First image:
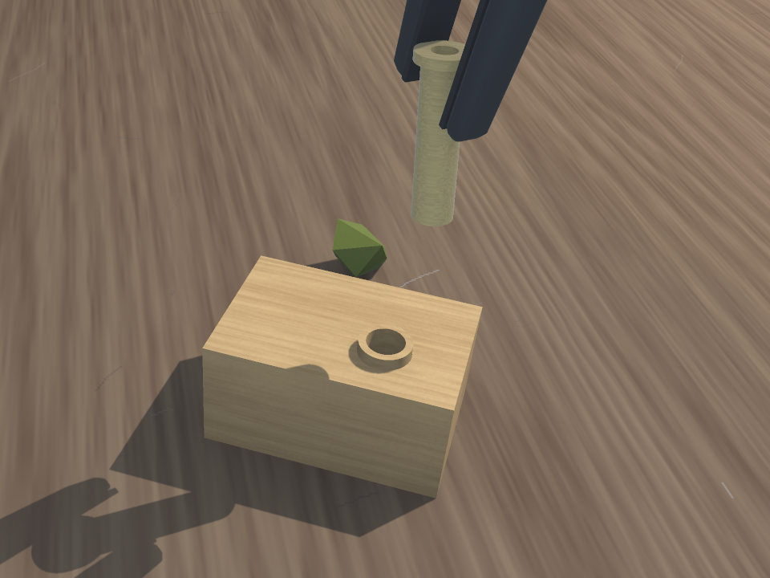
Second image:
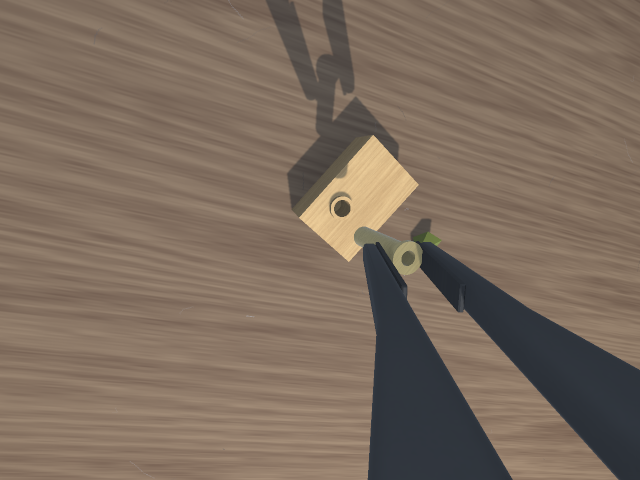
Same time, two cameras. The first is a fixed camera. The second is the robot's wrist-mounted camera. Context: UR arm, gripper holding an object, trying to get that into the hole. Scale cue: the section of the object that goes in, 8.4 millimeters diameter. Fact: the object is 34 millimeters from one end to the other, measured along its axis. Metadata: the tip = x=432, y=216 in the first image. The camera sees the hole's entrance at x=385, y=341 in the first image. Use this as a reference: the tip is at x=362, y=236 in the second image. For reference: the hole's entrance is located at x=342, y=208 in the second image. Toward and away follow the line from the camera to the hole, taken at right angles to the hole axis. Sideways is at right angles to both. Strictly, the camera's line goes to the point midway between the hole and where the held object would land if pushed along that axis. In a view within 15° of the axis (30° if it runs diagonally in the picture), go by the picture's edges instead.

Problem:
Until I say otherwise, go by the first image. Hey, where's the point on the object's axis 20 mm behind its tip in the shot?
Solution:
x=439, y=122
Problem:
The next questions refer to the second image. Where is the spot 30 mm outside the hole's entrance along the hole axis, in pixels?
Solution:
x=362, y=219
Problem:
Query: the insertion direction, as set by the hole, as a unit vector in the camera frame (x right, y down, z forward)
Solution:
[-0.22, -0.24, 0.95]
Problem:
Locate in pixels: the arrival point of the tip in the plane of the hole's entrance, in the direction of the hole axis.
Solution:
x=342, y=222
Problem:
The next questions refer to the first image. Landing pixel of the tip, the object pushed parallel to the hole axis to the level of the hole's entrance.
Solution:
x=413, y=332
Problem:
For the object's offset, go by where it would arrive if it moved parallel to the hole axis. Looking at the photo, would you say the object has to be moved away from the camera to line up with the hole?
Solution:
No
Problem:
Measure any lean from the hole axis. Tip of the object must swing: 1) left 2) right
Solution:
1
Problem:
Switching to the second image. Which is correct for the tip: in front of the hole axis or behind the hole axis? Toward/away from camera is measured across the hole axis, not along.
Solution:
Behind
